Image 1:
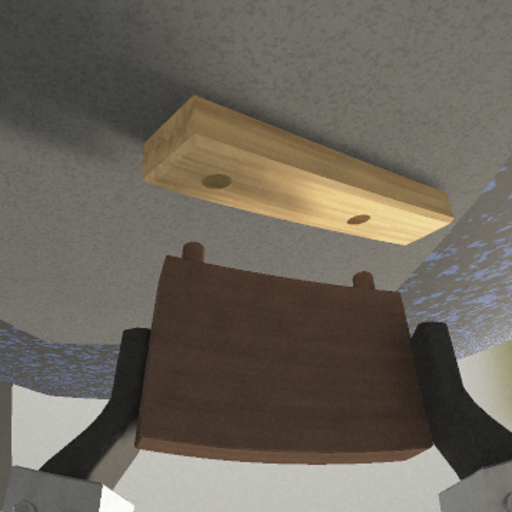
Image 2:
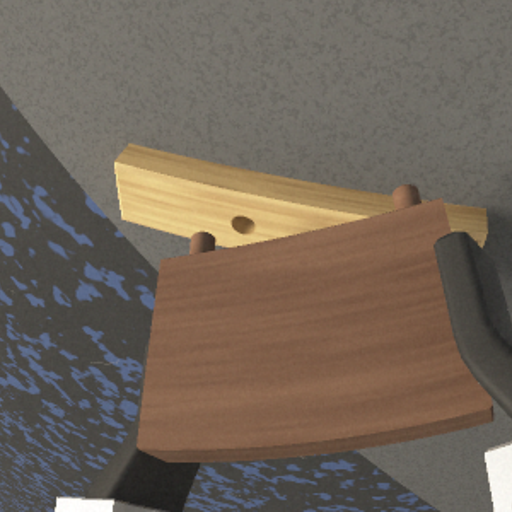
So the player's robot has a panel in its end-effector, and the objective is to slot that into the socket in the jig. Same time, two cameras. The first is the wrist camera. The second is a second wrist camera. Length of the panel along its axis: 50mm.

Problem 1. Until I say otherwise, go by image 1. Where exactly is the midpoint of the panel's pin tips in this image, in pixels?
(282, 263)

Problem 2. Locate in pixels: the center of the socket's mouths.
(297, 204)

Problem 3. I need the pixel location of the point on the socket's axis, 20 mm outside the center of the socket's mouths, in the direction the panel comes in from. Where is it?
(310, 286)

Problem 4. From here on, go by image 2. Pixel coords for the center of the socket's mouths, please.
(334, 243)

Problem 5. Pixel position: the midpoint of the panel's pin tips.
(300, 216)

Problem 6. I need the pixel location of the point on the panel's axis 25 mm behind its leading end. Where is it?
(306, 321)

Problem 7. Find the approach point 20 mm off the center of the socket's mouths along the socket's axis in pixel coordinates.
(317, 306)

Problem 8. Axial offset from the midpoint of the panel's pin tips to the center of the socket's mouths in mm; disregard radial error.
8.8 mm

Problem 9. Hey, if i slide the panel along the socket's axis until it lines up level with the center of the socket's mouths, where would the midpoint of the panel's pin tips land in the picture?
(309, 191)

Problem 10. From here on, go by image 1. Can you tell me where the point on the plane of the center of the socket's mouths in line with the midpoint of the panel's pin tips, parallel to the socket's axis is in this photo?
(278, 232)

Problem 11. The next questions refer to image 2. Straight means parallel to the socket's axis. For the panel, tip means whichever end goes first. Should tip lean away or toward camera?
away

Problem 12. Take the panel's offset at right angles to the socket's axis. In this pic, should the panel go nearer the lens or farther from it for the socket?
Farther

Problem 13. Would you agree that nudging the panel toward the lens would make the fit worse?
Yes

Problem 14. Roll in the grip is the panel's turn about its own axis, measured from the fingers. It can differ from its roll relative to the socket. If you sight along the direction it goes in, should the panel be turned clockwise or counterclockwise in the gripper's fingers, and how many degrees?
Counterclockwise, 17 degrees

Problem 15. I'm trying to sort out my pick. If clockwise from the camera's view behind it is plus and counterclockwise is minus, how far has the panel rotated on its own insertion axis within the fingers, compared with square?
17°

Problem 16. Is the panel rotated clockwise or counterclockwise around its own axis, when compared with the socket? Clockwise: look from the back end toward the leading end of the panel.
counterclockwise

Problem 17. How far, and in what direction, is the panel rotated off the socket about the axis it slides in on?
21 degrees counterclockwise
